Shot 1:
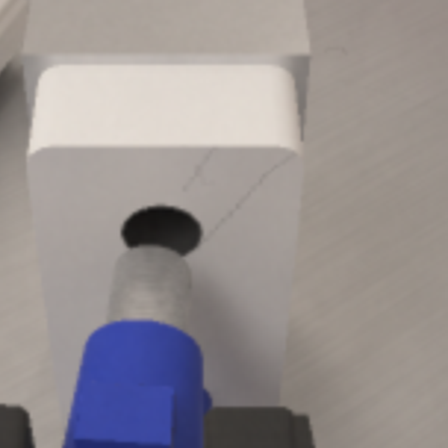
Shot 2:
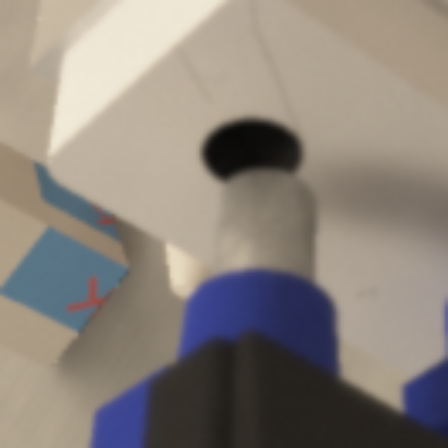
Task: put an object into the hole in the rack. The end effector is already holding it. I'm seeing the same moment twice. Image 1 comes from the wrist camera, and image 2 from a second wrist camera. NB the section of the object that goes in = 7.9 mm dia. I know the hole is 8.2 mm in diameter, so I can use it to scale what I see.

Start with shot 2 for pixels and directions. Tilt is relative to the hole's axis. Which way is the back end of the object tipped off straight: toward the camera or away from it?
The back end is tipped away from the camera.
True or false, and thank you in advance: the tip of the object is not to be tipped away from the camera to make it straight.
False
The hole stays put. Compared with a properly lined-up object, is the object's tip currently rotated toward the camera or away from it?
The tip is rotated 3° toward the camera.
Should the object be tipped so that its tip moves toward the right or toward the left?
Its tip should move toward the left.
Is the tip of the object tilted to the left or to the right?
The tip is tilted to the right.
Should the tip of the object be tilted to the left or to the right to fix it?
The tip should be tilted to the left.
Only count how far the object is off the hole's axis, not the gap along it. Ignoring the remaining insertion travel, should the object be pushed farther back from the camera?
No.
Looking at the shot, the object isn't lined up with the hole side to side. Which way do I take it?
Left
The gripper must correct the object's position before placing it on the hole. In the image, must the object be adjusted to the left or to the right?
To the left
